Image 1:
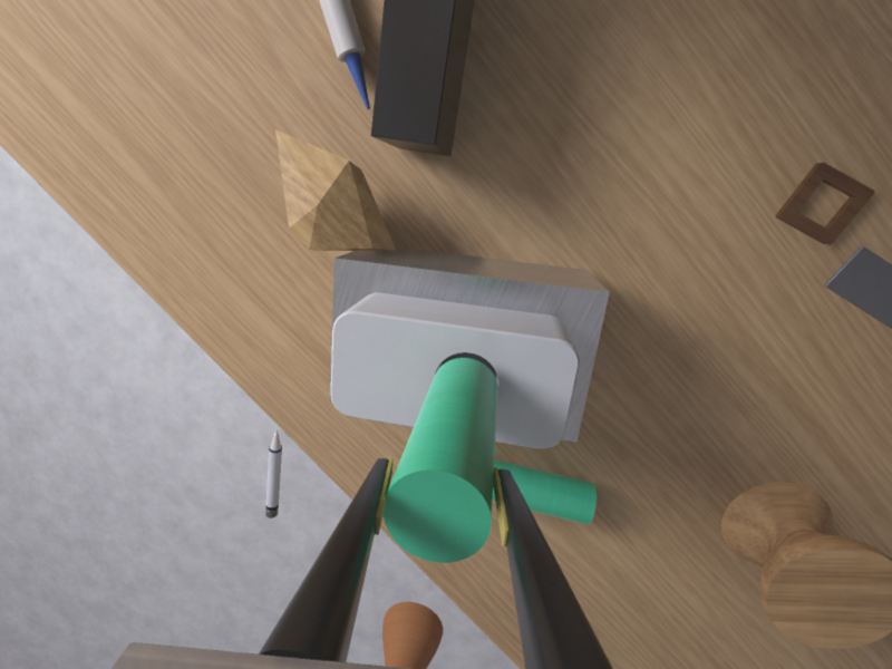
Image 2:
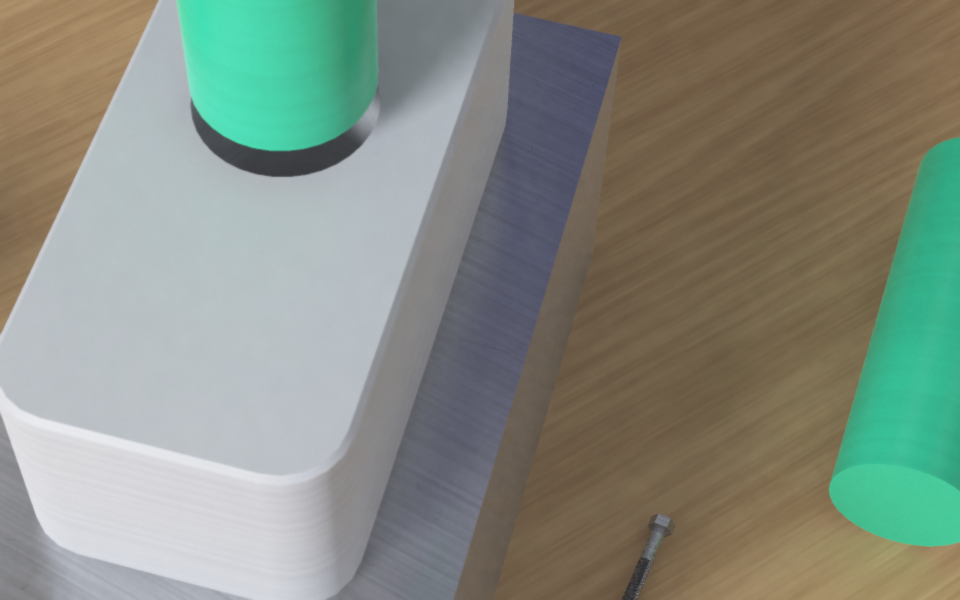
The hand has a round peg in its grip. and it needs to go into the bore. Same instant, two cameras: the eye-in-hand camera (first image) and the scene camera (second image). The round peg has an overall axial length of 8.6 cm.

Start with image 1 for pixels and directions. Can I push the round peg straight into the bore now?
Yes. It's lined up and straight, so guide it straight in.
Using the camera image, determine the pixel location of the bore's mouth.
(466, 383)
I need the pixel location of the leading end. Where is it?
(464, 388)
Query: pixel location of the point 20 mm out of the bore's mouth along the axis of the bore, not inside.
(461, 401)
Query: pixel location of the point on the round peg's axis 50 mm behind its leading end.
(451, 447)
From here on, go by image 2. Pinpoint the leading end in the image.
(283, 75)
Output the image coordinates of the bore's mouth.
(285, 101)
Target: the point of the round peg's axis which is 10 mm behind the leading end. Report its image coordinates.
(280, 34)
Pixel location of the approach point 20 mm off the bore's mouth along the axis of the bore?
(278, 19)
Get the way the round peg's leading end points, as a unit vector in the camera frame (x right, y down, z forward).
[-0.03, 0.55, 0.84]
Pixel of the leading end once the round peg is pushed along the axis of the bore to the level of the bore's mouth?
(285, 101)
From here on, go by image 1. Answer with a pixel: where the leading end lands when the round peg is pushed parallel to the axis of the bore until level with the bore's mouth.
(466, 383)
